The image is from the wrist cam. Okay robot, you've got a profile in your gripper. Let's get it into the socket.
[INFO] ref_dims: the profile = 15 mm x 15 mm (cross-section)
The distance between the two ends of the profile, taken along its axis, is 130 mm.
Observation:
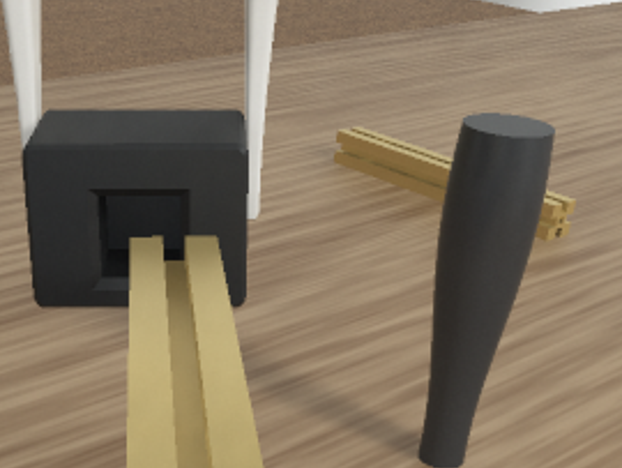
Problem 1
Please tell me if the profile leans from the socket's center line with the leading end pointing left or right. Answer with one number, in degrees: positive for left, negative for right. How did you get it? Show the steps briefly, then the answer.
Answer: Leading end at (174, 279)
50 mm back along its center line: (183, 391)
If it were straight, that would be at (165, 396)
The difference has a component of 17.8 px right
At about 7.09 px/mm, that's 17.8 / 7.09 = 2.5 mm
Its rear end leans asin(2.5 / 50) = 3° that way, so its leading end points left
Answer: 3
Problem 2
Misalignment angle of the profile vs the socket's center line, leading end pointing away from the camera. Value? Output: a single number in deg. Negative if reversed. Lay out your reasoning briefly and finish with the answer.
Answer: If it were straight, the profile would be seen about 19° from end-on
It's seen about 18° from end-on
Its rear end leans 19 - 18 = 1° towards the camera, so its leading end points away from the camera
Answer: 1
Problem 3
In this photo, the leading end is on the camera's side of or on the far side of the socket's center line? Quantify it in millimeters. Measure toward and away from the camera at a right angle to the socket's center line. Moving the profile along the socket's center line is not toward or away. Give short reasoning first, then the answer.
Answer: Leading end at (174, 279), socket at (139, 240)
Gap along the axis ≈ 14.6 mm
Pushed straight in, it lands at (176, 253)
Its miss has a component of 7.3 px away from the camera
Scale that way ≈ 5.31 px/mm
Offset = 7.3 / 5.31 = 1.4 mm
Answer: 1.4 mm to the far side
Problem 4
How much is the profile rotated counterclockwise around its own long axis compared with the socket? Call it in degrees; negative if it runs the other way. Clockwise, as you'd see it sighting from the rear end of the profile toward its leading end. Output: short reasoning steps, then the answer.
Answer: Across its leading end, its midline runs from (132, 279) to (216, 278)
Matched to the socket, that would run from (132, 279) to (216, 278)
So it's rolled about 0°
Answer: 0
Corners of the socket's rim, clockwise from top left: (96, 198), (180, 198), (181, 281), (100, 281)
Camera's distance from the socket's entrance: 22.4 cm
